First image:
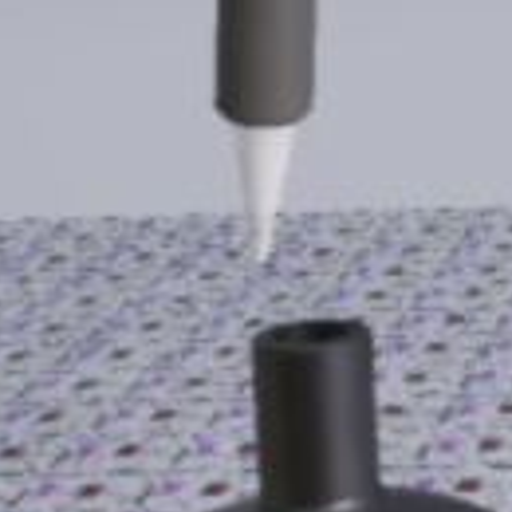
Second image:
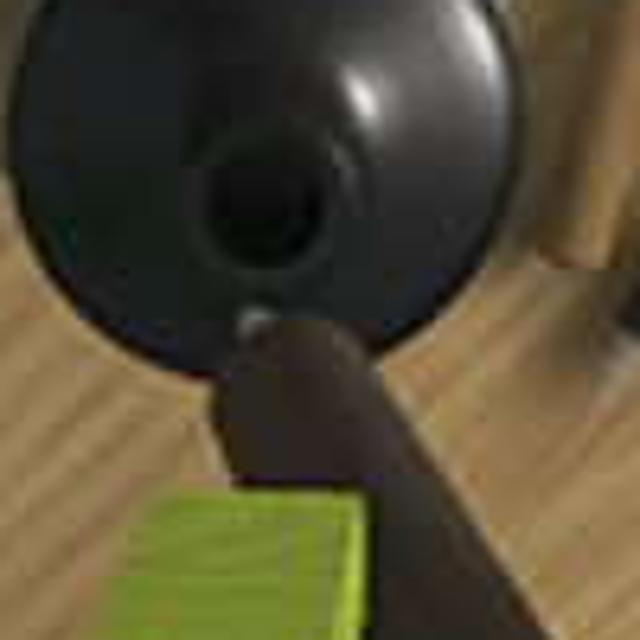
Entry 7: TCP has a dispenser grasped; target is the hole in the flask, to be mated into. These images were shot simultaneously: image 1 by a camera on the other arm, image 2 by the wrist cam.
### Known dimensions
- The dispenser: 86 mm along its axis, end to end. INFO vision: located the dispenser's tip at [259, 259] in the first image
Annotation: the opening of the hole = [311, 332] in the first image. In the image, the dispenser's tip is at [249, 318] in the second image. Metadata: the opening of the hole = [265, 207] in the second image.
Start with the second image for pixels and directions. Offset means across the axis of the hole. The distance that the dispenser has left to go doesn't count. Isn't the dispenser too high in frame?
No
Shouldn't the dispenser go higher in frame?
Yes
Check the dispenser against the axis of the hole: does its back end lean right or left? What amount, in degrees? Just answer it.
9.5° right
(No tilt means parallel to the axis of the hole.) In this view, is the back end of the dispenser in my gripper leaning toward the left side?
No
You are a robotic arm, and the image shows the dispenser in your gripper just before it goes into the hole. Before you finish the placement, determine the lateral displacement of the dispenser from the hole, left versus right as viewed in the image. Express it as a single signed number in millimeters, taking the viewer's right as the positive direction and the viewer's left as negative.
-1.0 mm
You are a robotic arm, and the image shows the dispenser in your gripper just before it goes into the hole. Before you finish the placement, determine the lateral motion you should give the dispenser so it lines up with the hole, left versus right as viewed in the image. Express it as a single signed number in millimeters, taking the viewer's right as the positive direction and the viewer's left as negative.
+1.0 mm
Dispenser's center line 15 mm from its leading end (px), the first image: [263, 117]
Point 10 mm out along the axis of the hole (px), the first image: [306, 236]
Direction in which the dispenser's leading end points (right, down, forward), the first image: [-0.06, 0.98, 0.19]
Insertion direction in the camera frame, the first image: [0.04, 1.00, 0.06]
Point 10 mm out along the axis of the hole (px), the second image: [264, 246]
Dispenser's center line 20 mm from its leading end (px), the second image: [303, 421]
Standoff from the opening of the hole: 8.4 mm
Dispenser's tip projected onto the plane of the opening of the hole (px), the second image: [250, 281]
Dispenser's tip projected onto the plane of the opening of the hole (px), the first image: [263, 341]
